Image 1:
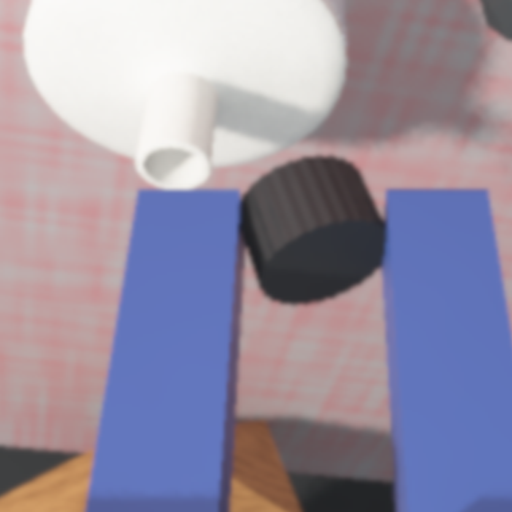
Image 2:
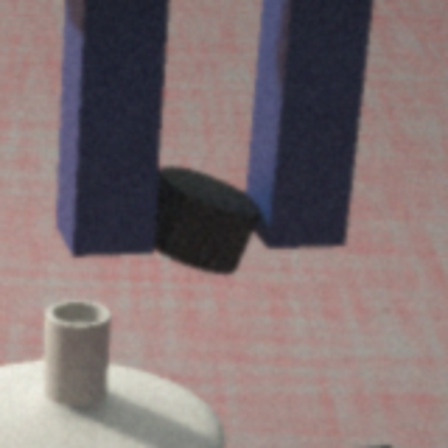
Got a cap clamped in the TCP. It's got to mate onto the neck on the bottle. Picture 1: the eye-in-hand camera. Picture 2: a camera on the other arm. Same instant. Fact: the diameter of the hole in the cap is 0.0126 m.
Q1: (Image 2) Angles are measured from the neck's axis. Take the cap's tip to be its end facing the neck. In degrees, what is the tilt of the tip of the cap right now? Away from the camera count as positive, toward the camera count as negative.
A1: -4°
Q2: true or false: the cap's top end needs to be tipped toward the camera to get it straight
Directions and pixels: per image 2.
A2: true
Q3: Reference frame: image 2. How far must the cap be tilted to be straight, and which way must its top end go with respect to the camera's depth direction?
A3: 4 degrees, top end toward the camera
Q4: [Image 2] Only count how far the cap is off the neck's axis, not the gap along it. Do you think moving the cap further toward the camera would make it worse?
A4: No
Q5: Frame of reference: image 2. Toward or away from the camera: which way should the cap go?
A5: Toward the camera
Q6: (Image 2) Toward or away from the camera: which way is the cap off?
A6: Away from the camera
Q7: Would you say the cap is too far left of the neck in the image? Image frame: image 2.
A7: No
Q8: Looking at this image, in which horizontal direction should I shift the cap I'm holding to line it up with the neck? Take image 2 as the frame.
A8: To the left.
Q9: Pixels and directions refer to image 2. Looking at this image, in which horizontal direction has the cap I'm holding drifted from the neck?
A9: To the right.
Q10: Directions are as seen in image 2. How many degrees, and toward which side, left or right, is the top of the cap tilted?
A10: 18 degrees, right
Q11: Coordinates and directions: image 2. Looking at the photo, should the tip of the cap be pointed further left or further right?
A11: It should be pointed further right.
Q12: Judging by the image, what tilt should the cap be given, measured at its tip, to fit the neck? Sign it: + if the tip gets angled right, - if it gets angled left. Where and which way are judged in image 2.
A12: 18°
